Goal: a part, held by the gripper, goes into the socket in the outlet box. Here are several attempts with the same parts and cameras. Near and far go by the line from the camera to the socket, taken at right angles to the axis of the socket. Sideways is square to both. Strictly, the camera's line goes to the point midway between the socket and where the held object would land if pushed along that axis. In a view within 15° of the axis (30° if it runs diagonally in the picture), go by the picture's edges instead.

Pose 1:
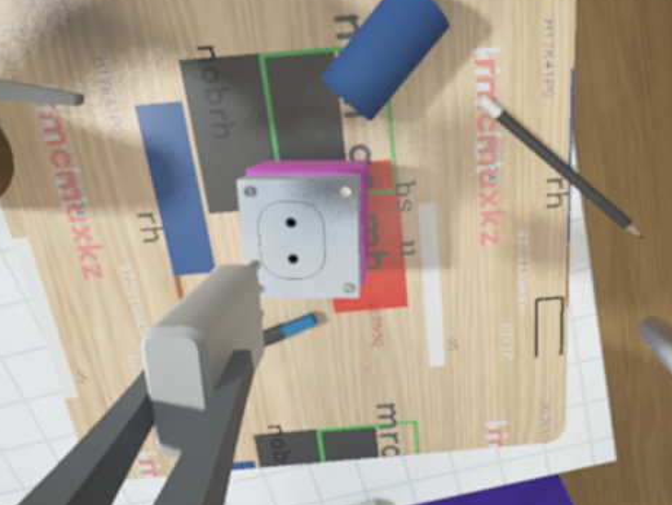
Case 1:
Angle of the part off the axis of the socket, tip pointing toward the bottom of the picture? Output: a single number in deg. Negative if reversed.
0
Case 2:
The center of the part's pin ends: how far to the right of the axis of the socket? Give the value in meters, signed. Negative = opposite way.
0.0000
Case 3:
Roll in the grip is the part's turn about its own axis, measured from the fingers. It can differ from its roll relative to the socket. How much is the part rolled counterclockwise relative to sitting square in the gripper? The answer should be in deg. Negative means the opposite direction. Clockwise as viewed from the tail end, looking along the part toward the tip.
0
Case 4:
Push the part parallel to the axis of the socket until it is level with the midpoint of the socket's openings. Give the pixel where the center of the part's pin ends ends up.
[292, 241]
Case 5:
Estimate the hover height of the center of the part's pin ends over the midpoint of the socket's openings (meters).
0.0562

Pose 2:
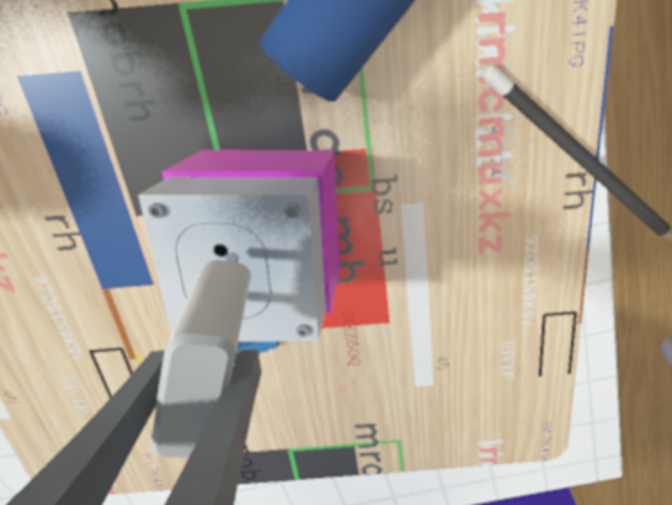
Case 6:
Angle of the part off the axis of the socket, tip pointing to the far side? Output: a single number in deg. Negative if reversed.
9
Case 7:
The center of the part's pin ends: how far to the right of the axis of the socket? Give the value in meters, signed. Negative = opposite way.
0.0026
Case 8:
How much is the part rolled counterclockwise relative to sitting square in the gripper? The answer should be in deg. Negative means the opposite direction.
-16
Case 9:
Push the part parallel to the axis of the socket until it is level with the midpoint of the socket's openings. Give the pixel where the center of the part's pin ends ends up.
[233, 273]
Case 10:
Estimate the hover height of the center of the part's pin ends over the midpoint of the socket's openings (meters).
0.0055

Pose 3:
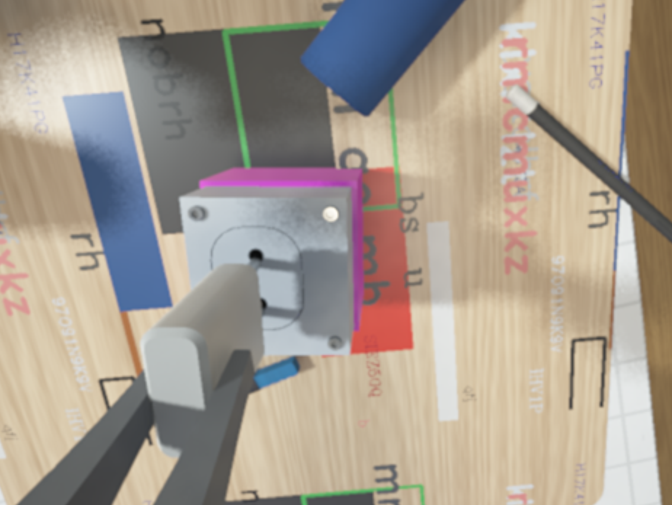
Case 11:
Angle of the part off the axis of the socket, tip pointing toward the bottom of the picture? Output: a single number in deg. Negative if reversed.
-1
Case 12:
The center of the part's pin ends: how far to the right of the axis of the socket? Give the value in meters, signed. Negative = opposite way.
0.0001
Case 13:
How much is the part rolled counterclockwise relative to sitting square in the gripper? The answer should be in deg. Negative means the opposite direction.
0
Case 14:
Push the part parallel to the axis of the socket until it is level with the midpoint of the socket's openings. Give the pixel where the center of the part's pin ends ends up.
[258, 286]
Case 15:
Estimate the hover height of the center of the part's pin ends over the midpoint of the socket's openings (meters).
0.0012

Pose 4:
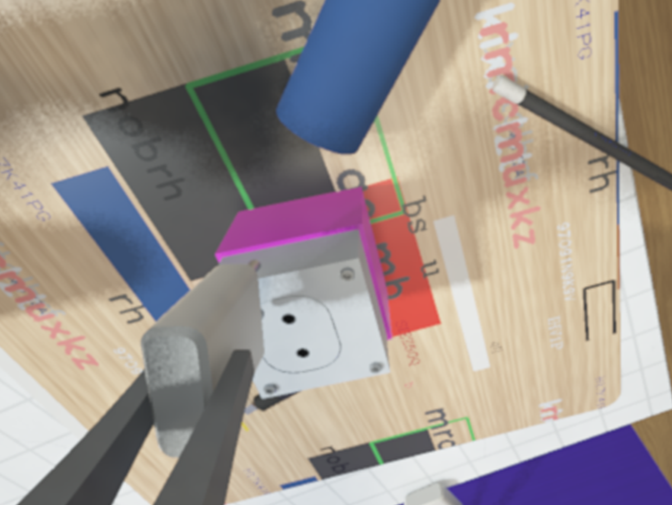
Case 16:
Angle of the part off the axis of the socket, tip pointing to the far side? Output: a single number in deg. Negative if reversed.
12
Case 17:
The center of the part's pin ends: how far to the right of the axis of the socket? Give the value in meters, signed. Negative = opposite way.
-0.0183
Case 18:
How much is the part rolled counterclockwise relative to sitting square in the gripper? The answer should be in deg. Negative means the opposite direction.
0
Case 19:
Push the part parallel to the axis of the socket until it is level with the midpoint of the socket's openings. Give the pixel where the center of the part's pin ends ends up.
[259, 284]
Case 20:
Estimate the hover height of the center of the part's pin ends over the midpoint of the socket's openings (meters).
0.0028

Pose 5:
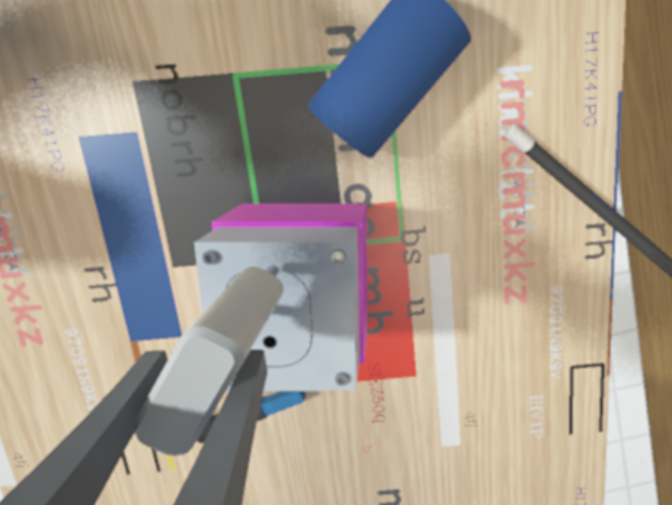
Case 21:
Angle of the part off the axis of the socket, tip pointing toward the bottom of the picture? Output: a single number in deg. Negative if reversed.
0
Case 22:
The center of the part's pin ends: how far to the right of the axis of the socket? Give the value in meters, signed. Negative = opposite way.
-0.0006
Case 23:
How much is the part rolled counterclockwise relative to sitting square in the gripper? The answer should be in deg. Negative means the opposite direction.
-31
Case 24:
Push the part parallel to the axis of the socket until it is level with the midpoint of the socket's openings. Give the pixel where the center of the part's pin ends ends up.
[264, 286]
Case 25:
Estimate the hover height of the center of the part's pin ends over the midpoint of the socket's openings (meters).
0.0038

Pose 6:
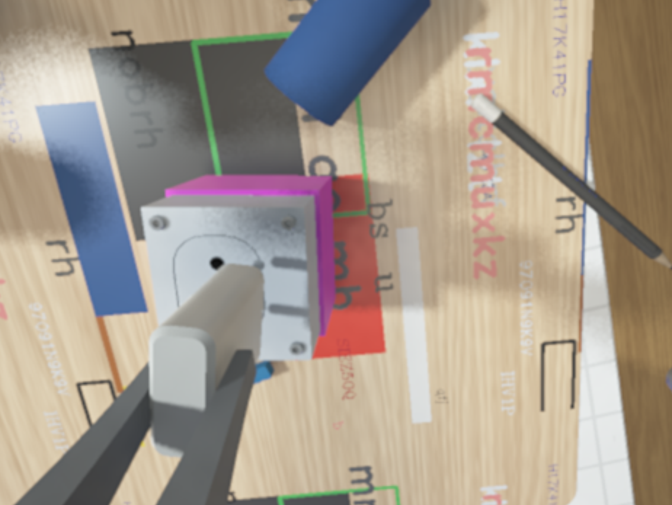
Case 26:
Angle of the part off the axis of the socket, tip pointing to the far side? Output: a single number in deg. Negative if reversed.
0
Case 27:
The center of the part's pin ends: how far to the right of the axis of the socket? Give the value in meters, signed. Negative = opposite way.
0.0111
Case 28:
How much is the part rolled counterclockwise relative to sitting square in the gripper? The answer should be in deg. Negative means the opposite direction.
-7
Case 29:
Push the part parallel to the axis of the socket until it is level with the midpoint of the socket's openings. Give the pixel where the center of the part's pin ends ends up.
[261, 284]
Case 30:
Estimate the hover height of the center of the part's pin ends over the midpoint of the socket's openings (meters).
0.0043
